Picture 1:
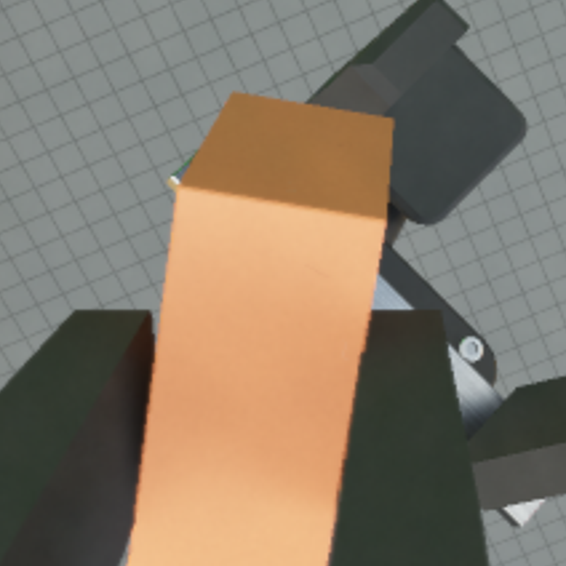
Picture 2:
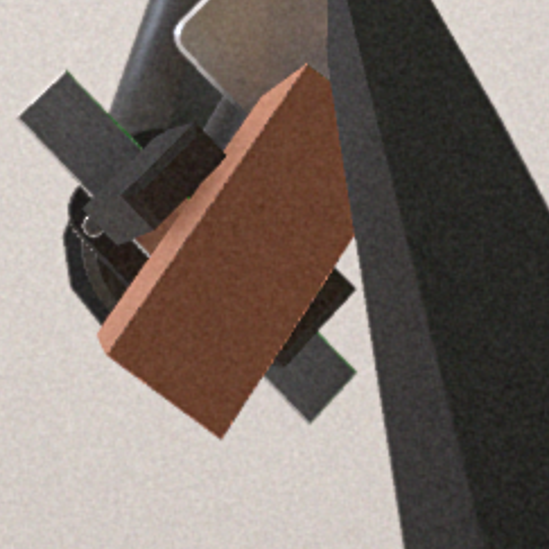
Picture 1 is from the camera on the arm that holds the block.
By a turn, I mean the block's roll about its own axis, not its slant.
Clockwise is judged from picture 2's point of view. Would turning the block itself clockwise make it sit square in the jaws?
yes

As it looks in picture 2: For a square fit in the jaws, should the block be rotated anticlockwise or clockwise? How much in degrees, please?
10 deg clockwise

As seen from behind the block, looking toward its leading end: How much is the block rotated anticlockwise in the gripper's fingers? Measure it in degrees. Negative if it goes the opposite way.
-10

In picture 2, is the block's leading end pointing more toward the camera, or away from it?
toward

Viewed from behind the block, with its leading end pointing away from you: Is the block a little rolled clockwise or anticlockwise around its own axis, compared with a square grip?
clockwise
